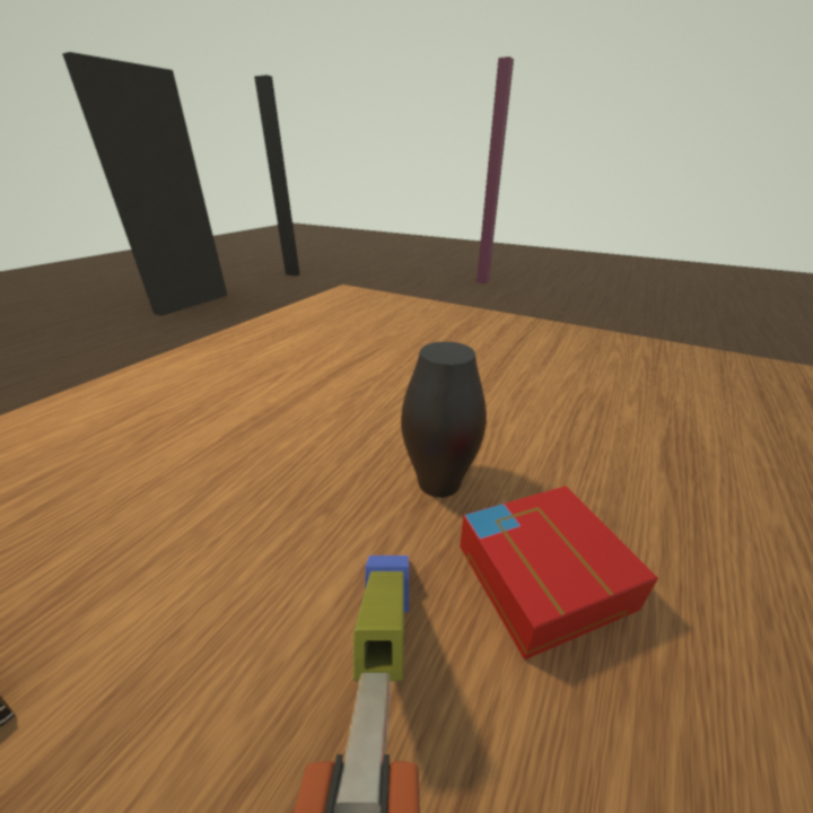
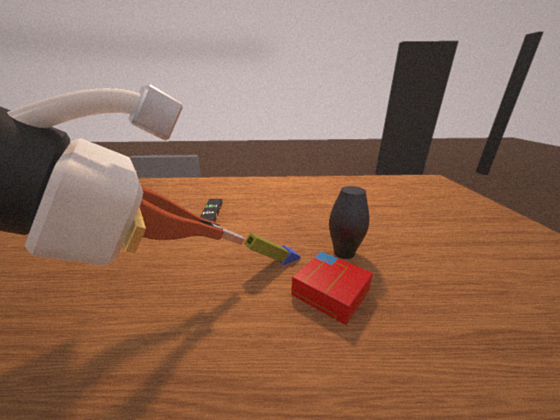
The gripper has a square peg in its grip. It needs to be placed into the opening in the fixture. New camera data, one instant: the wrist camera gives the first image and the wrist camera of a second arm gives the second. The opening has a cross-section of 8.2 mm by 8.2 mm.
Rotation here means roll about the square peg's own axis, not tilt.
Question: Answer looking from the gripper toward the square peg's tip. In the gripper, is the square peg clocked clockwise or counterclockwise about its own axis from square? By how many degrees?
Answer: 0°
